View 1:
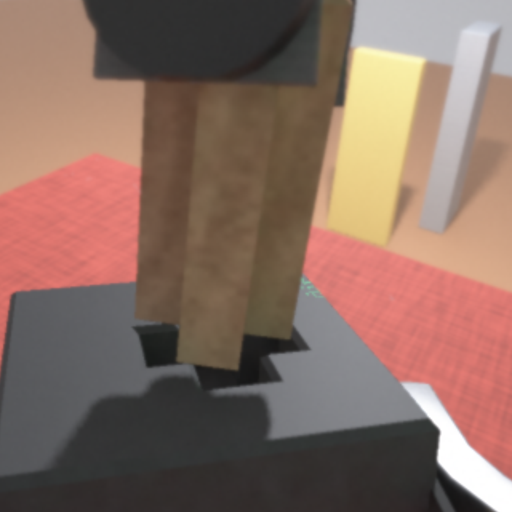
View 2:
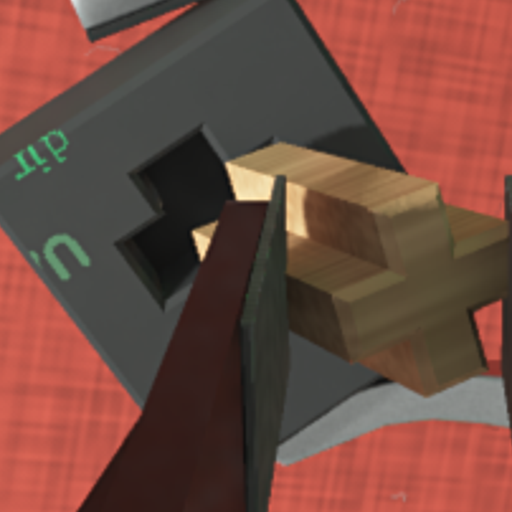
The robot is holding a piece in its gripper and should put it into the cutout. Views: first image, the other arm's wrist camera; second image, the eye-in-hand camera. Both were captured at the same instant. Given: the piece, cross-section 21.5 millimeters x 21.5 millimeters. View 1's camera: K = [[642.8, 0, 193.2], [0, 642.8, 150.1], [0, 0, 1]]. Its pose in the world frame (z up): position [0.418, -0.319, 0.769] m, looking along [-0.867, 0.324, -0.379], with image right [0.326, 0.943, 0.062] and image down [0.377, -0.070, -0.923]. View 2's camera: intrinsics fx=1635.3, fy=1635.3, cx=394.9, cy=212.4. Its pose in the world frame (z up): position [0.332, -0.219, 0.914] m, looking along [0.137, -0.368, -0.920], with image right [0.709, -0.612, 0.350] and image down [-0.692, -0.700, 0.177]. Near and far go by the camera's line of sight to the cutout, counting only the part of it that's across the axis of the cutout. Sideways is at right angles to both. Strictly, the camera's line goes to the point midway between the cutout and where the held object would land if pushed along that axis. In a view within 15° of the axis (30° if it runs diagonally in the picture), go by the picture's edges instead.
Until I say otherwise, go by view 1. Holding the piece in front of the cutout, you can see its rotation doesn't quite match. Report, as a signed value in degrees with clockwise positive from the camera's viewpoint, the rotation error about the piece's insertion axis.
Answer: +18 degrees
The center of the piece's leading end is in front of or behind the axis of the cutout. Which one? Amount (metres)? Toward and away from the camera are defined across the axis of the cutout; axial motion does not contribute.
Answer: 0.006 m in front
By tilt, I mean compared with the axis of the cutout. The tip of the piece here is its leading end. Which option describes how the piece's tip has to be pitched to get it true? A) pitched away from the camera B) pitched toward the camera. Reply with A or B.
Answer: B
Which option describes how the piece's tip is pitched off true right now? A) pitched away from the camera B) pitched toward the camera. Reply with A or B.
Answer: A
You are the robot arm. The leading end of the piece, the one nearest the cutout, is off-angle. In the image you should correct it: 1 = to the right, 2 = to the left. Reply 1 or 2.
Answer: 1
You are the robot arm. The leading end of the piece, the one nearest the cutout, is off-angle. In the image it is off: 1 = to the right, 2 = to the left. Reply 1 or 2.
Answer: 2
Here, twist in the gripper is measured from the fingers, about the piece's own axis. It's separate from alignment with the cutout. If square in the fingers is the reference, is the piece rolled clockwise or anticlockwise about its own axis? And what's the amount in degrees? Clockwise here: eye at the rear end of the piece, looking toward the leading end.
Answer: 17° anticlockwise
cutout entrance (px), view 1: (218, 338)
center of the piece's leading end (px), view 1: (213, 316)
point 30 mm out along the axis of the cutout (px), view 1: (222, 150)
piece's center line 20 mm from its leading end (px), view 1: (226, 197)
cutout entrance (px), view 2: (219, 224)
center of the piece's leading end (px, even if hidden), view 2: (273, 229)
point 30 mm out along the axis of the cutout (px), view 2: (254, 298)
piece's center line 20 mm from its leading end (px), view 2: (332, 252)
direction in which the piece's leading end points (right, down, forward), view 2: [-0.42, -0.13, 0.90]
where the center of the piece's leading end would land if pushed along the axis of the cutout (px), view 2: (265, 213)
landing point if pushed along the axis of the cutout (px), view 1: (212, 360)
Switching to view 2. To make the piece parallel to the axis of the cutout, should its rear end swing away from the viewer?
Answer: yes
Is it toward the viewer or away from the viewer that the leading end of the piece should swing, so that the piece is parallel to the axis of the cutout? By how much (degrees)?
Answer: 3° toward
